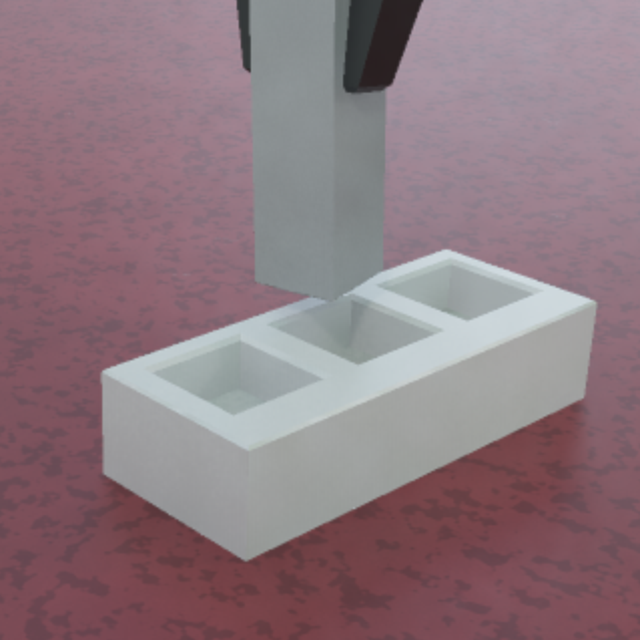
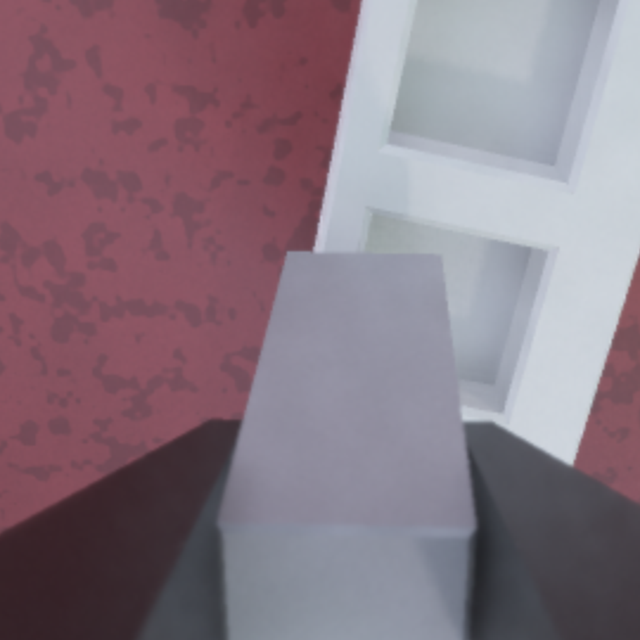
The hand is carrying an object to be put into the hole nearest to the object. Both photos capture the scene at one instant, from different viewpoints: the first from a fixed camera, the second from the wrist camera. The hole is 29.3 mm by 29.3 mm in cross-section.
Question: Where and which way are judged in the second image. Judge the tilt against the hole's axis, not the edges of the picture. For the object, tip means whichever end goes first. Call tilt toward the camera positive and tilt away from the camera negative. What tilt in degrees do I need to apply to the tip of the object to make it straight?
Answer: -2°
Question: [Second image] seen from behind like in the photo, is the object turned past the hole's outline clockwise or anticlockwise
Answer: anticlockwise
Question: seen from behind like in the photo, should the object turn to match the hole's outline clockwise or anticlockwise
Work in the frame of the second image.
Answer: clockwise
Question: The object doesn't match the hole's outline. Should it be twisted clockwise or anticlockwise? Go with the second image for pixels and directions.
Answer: clockwise
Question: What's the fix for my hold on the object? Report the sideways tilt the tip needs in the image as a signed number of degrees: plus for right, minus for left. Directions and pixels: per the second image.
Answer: -2°
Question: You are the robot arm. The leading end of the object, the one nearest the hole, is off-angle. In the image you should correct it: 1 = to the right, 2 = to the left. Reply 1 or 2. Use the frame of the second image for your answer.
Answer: 2
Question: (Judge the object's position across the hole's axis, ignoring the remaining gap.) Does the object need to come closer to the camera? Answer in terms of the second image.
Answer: No.
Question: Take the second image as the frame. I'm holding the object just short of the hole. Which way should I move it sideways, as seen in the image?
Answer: Right.
